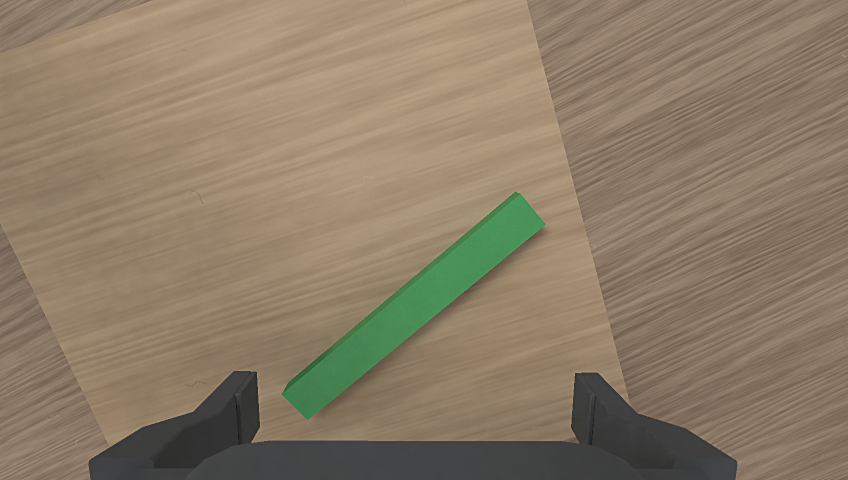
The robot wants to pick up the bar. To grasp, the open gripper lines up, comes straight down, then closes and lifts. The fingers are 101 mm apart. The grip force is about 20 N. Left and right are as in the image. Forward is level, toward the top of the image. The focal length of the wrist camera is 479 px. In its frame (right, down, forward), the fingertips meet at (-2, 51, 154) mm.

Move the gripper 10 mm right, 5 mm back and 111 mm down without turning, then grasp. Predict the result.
It's held firmly, and lifts cleanly.

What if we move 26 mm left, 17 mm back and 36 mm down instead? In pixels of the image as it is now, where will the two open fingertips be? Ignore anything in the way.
(225, 394) and (477, 394)

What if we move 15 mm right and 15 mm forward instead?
(303, 353) and (622, 355)
